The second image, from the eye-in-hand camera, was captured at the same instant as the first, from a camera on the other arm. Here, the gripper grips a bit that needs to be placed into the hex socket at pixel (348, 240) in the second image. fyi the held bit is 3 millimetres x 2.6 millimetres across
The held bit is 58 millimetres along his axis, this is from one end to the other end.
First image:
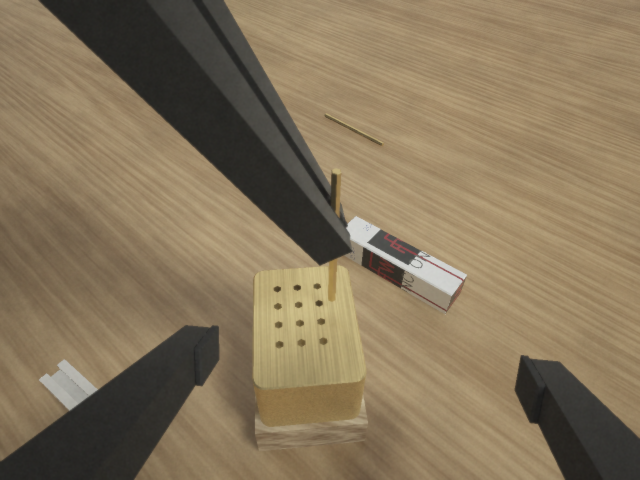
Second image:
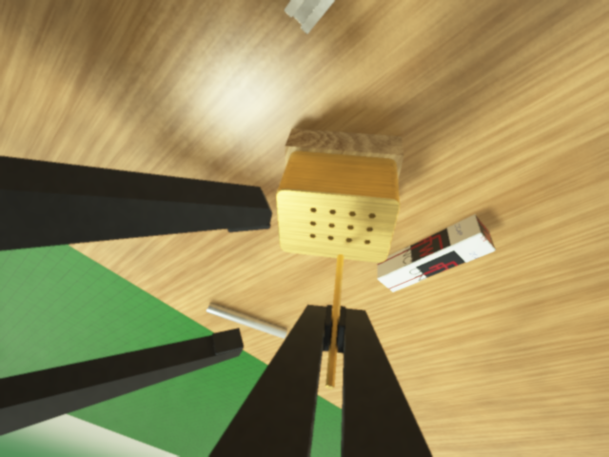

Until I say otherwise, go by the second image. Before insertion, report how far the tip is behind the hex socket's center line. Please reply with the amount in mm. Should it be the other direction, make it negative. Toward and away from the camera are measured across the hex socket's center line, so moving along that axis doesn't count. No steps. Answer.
4.3

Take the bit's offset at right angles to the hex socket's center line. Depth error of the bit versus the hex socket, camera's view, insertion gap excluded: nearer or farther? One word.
farther
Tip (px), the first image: [331, 299]

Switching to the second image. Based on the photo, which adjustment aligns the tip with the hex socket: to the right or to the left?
Right

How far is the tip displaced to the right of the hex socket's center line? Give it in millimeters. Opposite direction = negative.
-3.0
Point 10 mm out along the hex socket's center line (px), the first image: [319, 287]
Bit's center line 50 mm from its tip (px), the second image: [331, 363]
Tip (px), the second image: [340, 255]
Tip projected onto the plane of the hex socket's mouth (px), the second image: [341, 245]
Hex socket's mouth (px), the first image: [319, 303]
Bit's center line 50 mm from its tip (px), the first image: [335, 193]
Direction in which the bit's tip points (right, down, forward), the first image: [-0.01, 0.71, 0.70]
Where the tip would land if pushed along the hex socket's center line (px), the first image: [331, 308]

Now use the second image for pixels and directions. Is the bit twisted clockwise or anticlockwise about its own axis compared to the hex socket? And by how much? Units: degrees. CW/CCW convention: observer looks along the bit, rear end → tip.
Unclear from this view: probably between 27° clockwise and 9° anticlockwise. I'd look again from closer, or from another side.
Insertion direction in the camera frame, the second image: [0.15, -0.68, 0.72]
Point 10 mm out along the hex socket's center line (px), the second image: [347, 256]
